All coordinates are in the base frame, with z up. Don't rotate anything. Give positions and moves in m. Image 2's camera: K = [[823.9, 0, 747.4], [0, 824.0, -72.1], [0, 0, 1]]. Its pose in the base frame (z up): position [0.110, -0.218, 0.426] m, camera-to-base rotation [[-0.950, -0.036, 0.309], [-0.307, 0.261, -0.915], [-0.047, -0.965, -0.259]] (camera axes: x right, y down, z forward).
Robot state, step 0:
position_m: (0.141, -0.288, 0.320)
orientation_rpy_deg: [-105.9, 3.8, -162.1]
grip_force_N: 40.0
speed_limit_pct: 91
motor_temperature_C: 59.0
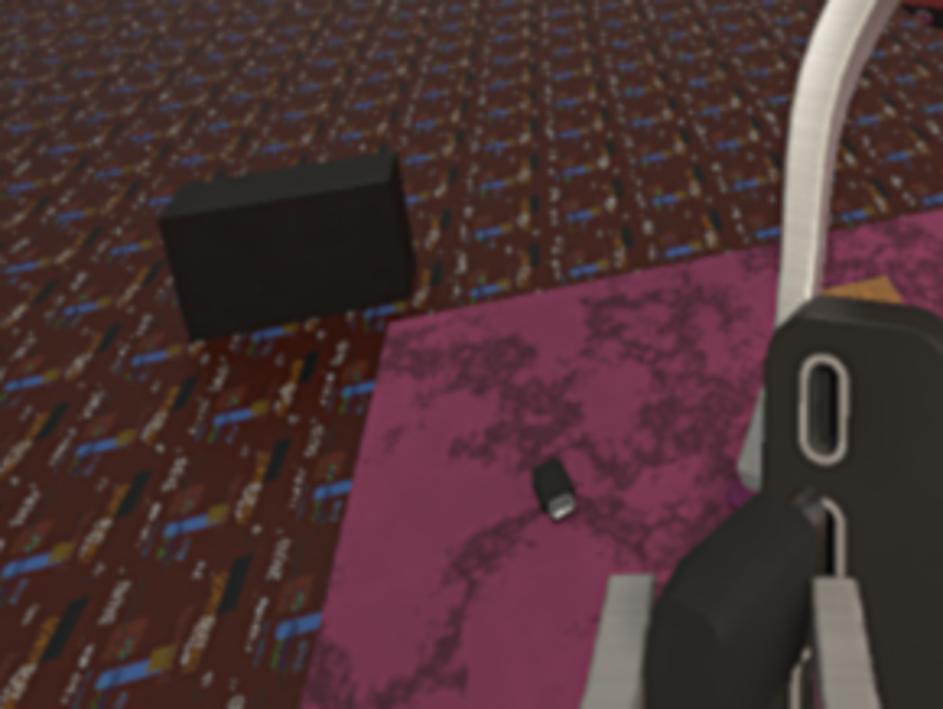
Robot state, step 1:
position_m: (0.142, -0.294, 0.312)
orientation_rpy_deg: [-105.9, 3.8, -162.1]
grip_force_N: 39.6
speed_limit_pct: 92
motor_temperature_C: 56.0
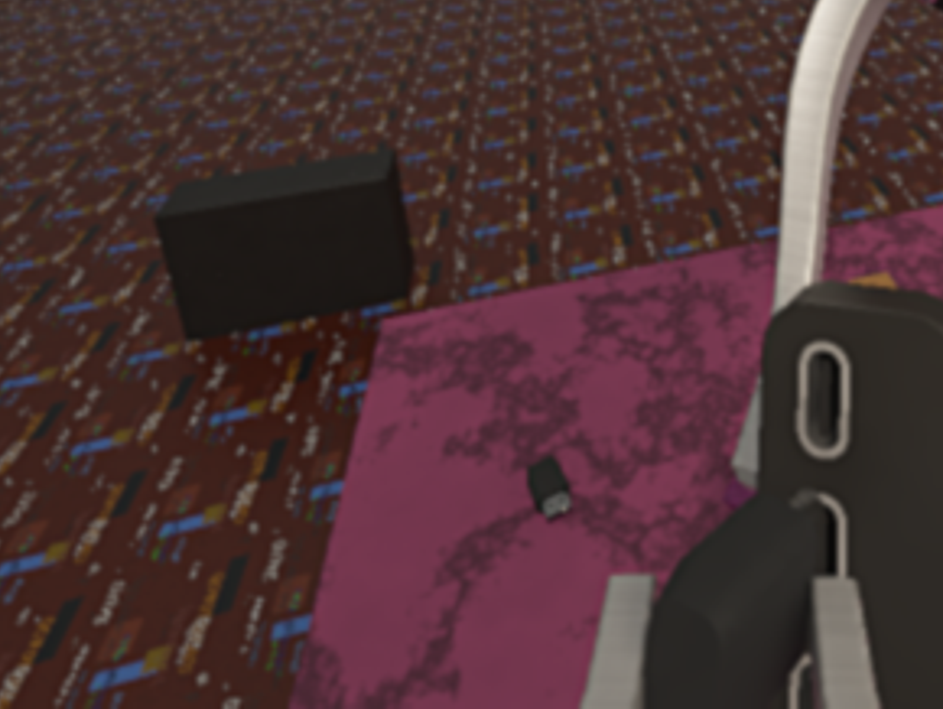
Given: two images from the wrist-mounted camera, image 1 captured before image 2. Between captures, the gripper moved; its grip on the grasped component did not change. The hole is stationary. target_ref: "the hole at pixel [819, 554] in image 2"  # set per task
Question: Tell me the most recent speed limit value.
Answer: 92%
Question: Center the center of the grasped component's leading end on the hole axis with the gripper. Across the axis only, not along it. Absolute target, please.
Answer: (0.142, -0.291, 0.306)
